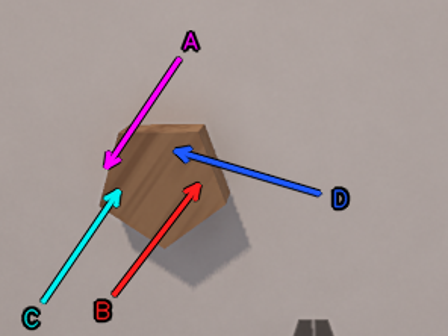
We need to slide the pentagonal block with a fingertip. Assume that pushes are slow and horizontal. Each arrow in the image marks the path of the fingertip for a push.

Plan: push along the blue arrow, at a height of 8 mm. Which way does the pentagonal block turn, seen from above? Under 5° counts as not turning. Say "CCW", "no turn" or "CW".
CCW
